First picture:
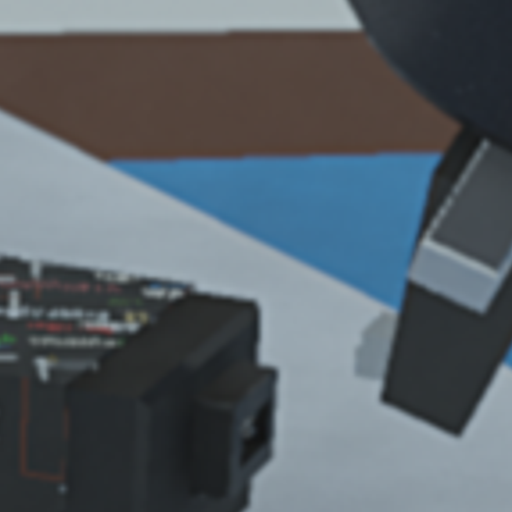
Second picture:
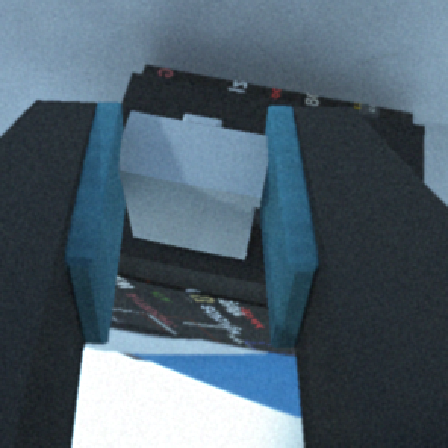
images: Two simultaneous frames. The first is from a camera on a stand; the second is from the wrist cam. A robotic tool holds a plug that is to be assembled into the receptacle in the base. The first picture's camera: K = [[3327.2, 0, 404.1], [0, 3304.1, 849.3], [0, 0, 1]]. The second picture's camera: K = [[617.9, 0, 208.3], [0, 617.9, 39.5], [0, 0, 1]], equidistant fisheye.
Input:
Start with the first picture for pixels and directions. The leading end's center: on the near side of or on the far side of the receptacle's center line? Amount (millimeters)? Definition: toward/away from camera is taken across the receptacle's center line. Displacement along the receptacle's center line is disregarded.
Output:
2.1 mm to the near side
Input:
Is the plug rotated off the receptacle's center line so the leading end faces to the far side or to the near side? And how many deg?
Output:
3° to the near side
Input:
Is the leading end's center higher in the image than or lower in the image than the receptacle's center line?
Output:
Higher
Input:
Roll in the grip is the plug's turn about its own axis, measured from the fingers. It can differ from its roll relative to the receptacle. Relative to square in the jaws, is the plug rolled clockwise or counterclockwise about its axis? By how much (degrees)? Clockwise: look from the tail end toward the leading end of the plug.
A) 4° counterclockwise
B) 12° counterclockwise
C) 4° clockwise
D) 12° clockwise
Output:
D
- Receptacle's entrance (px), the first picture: [255, 433]
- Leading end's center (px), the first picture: [366, 342]
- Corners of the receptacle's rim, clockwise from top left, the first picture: [242, 423], [270, 397], [267, 442], [239, 469]
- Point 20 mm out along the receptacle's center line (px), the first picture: [385, 454]
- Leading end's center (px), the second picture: [194, 225]
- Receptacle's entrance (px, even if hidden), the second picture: [235, 175]
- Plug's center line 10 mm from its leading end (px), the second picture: [193, 182]
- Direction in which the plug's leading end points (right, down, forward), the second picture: [-0.01, 0.69, 0.73]
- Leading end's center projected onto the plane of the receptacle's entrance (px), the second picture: [193, 266]
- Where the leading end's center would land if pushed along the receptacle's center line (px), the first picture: [267, 327]
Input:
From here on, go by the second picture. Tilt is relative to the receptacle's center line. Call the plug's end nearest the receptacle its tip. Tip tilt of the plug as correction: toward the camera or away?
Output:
As correction, the tip should be tilted 3° away from the camera.
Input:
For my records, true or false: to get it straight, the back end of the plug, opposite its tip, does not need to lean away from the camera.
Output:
True
